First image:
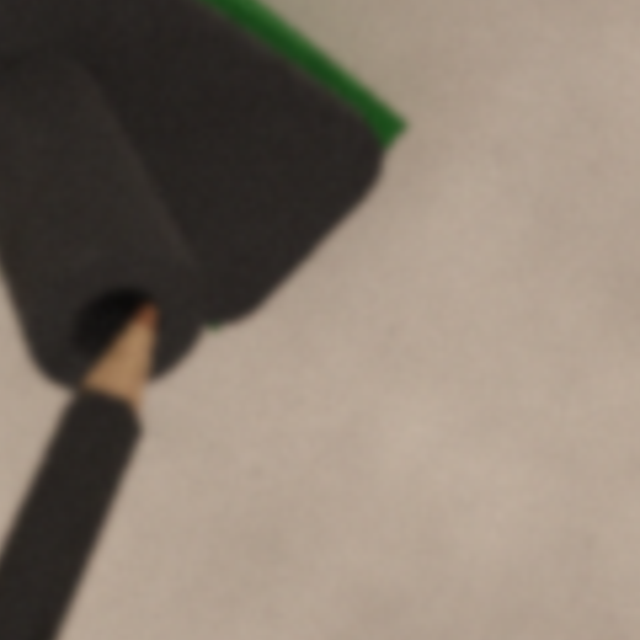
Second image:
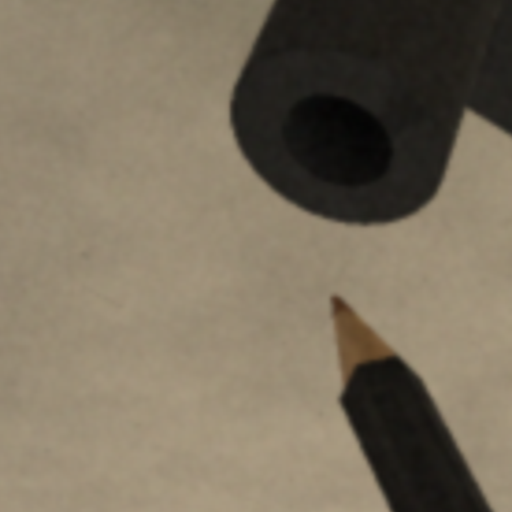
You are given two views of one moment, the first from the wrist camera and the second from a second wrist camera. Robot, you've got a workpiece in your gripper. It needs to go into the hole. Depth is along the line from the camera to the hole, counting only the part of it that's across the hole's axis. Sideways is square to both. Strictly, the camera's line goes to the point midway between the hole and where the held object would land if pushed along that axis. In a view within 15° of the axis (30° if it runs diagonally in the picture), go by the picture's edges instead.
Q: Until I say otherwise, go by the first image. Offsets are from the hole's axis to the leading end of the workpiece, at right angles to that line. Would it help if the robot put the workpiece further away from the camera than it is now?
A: Yes
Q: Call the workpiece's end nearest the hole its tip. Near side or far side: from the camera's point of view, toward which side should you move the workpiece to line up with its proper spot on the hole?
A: Far side
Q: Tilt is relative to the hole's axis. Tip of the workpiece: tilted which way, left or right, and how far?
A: 32° to the right
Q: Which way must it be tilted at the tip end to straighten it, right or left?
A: left
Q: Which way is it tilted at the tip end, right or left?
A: right
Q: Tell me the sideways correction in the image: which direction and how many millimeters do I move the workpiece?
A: Left, 3.9 mm
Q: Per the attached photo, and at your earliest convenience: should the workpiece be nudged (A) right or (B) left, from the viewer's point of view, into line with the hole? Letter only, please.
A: B
